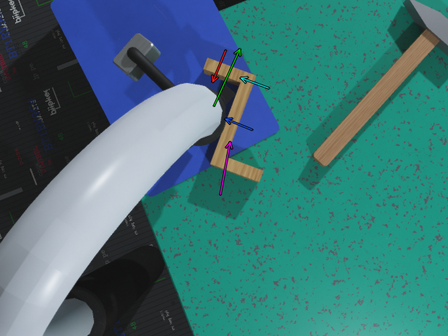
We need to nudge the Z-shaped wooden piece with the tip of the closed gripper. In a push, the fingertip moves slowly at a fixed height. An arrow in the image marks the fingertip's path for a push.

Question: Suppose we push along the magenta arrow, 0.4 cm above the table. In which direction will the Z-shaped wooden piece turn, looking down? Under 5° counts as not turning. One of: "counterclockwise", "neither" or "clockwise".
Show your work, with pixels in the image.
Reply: The push goes from [220, 194] to [230, 142].
In the image, it goes mostly up.
The center of mass is at [233, 121].
The push's line passes through the center of mass.
Pushing up, through the center of mass, slides it with almost no turn.
Answer: neither
